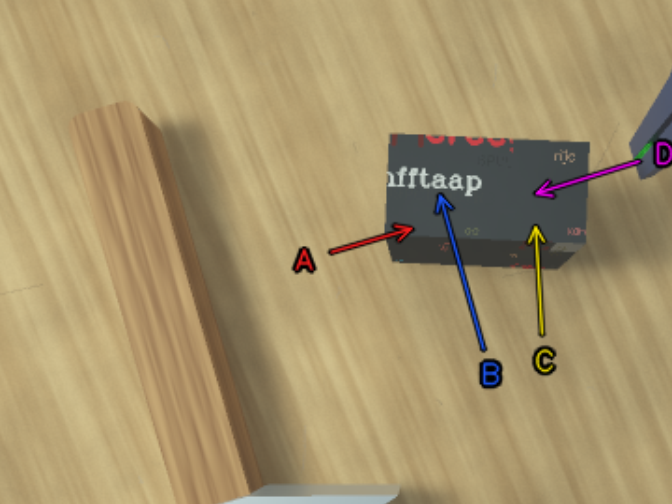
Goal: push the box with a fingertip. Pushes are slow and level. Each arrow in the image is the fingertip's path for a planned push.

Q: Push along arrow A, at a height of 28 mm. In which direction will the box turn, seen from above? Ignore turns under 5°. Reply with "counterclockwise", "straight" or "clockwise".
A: straight

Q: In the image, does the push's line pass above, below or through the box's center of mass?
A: Through it

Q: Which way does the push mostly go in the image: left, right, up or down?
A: right
